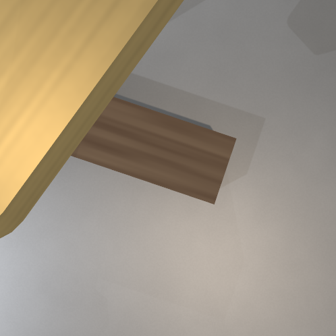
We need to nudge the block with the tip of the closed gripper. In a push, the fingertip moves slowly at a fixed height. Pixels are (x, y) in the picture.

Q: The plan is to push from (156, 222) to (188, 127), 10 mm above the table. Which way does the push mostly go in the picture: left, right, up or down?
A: up

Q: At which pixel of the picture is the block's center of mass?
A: (136, 143)

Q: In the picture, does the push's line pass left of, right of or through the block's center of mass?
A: Right of it

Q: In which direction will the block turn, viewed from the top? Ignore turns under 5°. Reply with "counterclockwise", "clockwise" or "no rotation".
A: counterclockwise
